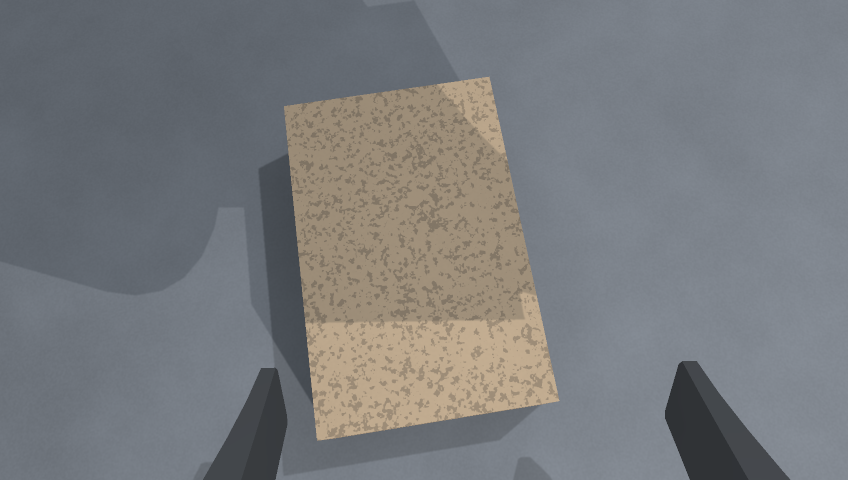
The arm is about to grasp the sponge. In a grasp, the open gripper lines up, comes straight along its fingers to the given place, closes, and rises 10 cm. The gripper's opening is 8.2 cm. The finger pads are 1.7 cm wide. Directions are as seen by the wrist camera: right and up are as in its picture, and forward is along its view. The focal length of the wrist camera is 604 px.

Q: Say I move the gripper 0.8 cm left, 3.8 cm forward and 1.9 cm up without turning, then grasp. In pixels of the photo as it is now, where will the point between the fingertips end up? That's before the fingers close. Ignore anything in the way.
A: (433, 285)

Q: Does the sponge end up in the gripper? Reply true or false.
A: true
